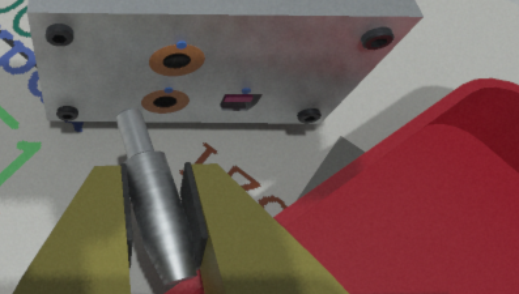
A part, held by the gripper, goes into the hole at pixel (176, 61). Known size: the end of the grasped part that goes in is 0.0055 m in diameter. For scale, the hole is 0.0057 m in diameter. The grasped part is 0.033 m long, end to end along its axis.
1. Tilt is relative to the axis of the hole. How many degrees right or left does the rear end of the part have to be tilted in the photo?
14° left.
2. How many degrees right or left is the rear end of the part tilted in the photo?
14° right.
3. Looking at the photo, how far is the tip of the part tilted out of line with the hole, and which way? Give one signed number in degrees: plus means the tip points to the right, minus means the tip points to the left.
-14°
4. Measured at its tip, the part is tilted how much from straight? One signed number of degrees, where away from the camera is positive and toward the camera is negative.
-3°
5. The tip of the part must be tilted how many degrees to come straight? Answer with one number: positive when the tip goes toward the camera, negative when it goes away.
-3°
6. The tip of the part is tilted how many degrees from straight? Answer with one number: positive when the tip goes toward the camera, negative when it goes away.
+3°
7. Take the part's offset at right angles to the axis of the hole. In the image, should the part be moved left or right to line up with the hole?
Right
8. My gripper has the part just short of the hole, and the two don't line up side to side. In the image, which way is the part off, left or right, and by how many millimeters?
Left, 10.8 mm
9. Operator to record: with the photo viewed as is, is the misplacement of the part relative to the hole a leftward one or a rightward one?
Leftward
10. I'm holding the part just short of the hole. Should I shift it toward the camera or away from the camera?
I should shift it toward the camera.
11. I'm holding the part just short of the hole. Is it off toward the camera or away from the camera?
It's off away from the camera.
